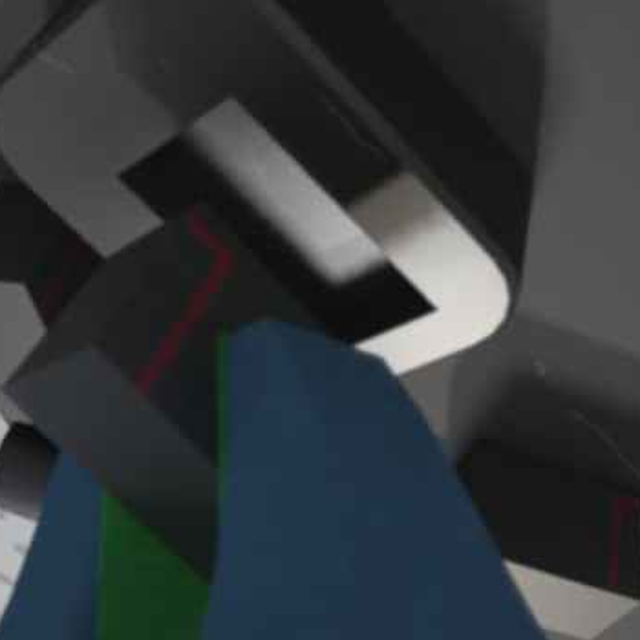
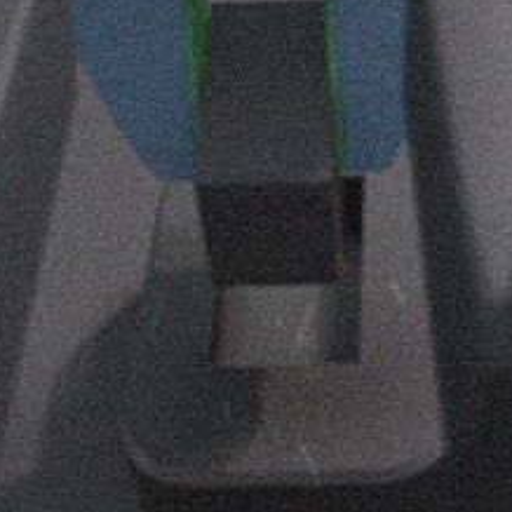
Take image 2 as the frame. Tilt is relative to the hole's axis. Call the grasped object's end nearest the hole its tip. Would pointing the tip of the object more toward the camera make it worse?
No
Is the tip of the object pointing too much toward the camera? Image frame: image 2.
No
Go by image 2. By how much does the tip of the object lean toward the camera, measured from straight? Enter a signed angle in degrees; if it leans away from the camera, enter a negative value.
-6°
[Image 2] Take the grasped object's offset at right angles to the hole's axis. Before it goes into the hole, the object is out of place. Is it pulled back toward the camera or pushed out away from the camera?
Pushed out
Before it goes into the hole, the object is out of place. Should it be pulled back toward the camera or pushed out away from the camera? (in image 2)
Pulled back
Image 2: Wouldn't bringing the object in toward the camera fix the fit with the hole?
Yes
